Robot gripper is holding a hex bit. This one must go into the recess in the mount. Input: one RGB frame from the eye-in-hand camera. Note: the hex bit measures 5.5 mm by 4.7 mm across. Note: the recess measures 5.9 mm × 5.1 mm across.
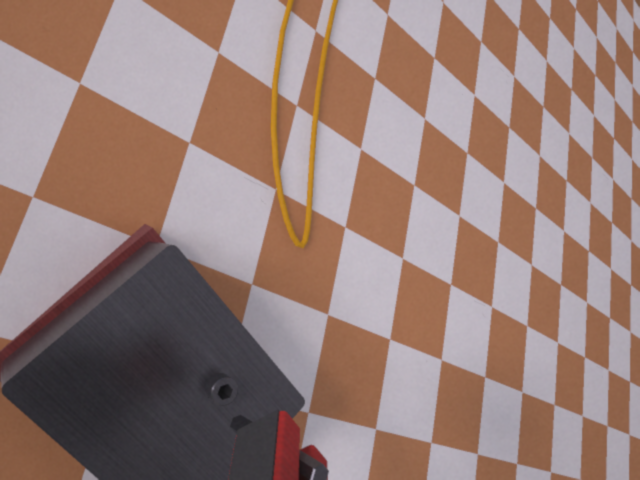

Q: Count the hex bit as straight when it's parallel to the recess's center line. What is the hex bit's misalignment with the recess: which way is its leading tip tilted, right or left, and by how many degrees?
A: Left, 3 degrees
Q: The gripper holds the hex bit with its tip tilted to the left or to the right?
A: The tip is tilted to the left.
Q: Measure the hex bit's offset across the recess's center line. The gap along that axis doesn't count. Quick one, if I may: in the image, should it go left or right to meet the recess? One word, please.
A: right
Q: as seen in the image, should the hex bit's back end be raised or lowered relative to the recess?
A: it should be lowered.
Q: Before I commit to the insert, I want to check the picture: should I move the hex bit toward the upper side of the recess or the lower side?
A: Move it toward the upper side in the picture.
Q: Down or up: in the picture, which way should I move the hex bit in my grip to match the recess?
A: up
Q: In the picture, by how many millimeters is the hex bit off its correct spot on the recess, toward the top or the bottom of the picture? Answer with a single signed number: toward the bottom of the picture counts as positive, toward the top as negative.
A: +3 mm
